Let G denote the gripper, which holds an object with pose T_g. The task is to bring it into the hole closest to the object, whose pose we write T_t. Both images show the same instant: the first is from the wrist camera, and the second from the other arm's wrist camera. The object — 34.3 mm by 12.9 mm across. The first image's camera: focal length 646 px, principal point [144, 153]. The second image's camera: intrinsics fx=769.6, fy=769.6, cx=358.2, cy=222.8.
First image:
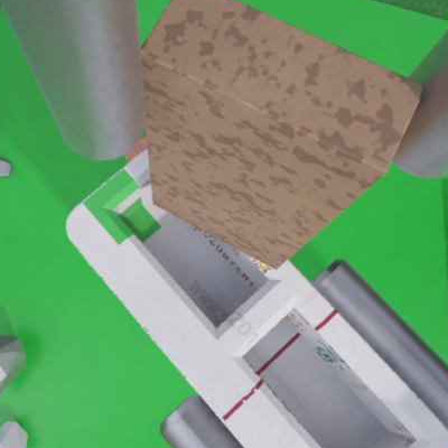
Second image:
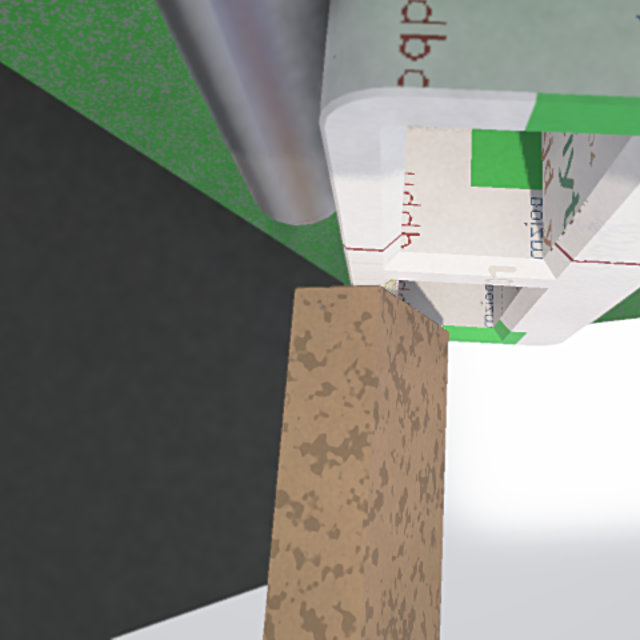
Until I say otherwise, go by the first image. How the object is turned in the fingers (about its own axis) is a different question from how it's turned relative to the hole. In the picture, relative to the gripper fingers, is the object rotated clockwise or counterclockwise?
It's rotated clockwise.
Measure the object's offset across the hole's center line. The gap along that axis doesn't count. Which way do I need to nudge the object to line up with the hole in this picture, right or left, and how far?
Left, 9.0 mm
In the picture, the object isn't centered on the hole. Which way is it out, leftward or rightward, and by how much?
Rightward, 9.0 mm
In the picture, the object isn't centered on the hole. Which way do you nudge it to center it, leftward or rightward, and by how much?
Leftward, 9.0 mm
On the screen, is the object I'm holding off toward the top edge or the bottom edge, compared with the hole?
top
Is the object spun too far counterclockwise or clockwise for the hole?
Counterclockwise
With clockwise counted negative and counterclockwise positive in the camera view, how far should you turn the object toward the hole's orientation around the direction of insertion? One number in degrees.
-20°
